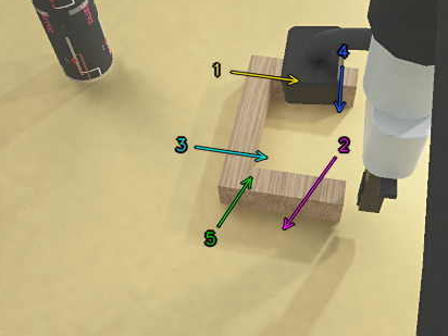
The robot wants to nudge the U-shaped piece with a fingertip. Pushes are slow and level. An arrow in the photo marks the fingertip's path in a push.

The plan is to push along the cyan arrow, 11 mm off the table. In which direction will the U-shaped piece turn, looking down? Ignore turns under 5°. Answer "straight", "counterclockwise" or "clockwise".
counterclockwise
